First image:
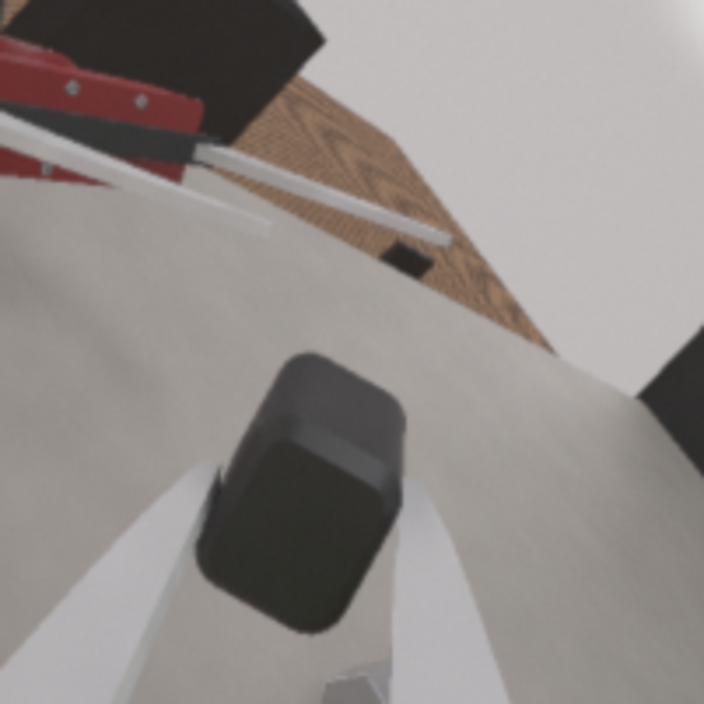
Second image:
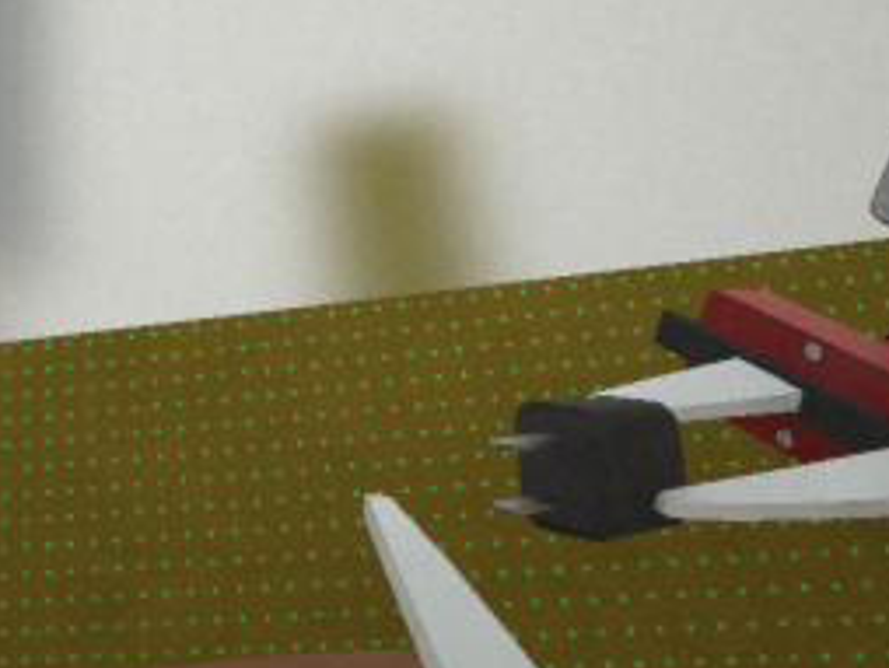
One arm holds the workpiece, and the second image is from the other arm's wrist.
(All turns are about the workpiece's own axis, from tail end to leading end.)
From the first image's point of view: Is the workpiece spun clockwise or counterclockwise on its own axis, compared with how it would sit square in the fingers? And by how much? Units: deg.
Clockwise, 25°
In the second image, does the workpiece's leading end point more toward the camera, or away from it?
Toward
